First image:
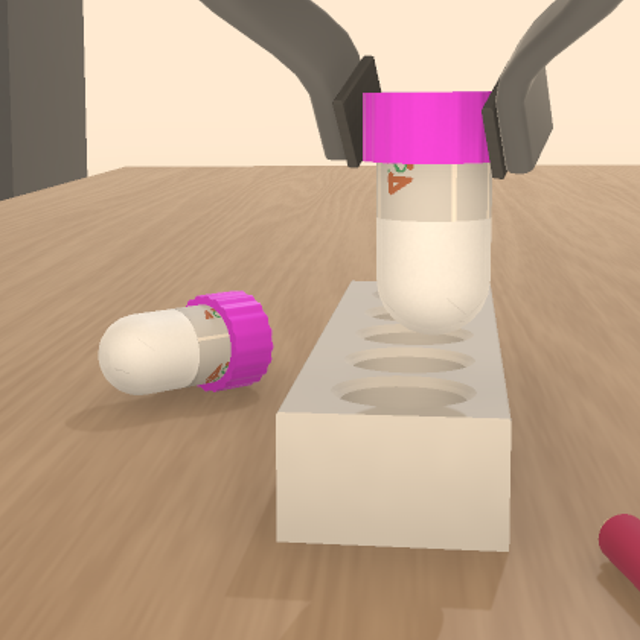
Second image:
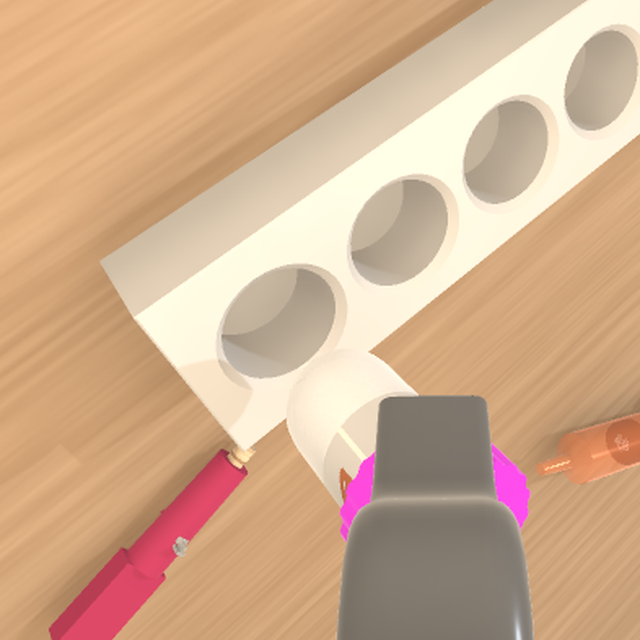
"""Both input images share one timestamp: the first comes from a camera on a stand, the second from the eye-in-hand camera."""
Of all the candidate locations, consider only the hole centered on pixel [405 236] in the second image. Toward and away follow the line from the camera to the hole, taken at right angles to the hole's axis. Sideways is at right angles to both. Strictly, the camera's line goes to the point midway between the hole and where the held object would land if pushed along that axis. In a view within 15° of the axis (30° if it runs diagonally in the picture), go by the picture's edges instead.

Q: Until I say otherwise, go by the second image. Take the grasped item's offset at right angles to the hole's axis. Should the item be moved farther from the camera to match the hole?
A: Yes
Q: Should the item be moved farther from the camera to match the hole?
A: Yes
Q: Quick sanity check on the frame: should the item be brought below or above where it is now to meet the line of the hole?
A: Above
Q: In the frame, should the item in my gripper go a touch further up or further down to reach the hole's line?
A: up
